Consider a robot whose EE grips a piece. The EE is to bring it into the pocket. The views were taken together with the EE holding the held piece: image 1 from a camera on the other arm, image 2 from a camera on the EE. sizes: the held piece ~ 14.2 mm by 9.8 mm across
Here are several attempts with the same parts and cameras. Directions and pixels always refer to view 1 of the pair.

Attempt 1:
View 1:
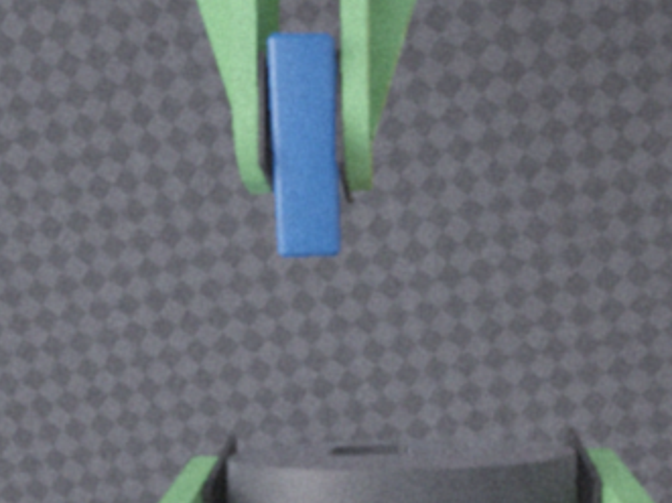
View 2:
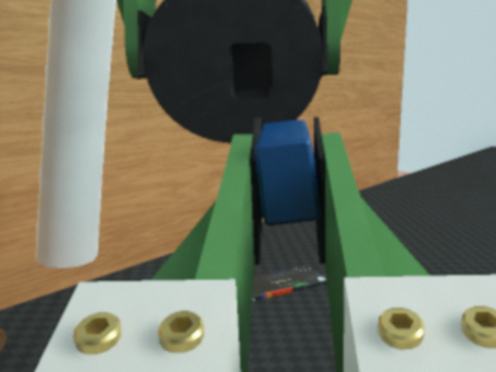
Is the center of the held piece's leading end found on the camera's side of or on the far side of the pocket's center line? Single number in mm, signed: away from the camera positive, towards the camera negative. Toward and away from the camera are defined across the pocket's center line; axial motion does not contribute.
11

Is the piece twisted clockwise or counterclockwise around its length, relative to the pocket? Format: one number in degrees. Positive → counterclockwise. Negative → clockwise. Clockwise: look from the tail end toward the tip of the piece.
6

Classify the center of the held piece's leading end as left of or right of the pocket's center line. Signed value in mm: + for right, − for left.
-9

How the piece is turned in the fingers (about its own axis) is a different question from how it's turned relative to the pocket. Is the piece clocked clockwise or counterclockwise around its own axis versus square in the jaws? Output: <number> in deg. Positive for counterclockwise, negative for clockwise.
6

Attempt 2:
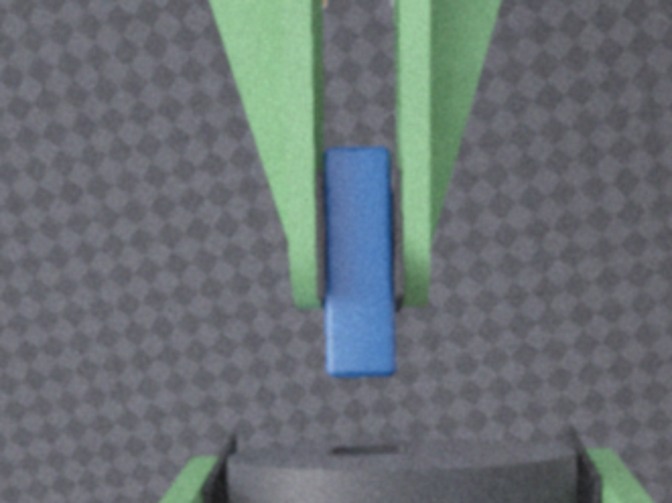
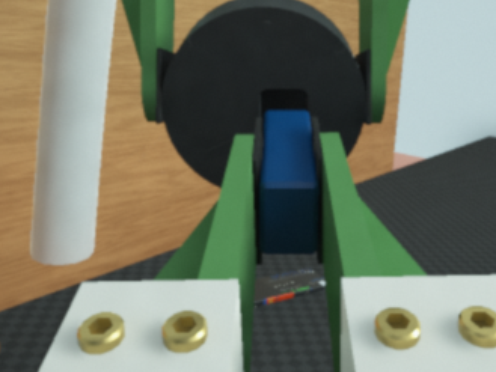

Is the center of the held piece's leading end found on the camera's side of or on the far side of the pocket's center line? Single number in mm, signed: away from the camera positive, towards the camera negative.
0

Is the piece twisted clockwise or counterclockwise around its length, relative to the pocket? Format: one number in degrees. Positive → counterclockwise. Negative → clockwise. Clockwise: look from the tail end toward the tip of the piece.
0

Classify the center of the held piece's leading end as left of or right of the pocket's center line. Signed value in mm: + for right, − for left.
-1

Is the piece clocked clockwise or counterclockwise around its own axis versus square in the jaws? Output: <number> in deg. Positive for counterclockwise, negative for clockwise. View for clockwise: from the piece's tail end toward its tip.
-2

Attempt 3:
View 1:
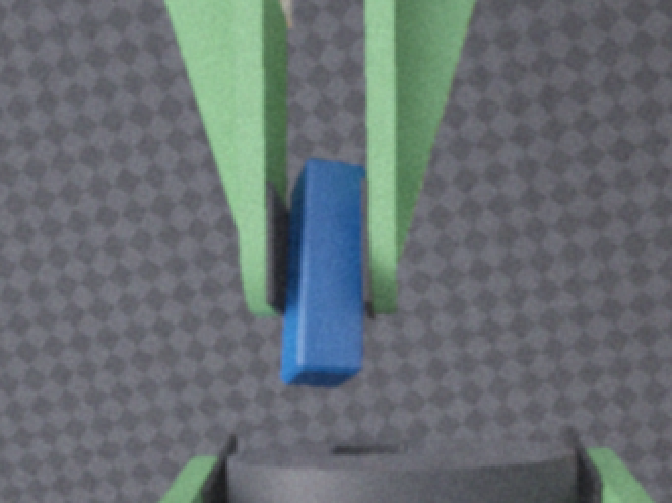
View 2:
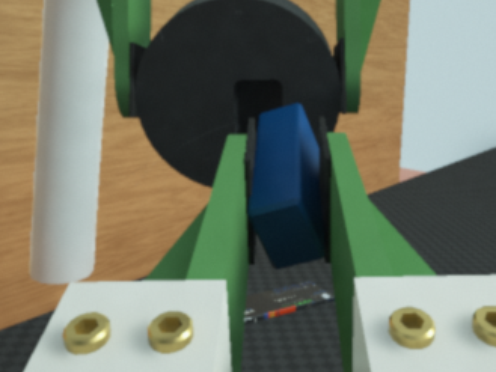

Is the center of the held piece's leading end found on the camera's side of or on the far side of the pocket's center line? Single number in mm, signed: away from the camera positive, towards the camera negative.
2

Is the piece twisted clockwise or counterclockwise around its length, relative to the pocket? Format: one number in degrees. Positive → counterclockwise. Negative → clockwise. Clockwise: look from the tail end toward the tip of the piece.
19

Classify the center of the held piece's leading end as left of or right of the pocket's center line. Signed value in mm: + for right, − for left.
-7

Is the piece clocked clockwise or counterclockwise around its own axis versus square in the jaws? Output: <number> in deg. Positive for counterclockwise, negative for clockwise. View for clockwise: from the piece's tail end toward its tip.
19
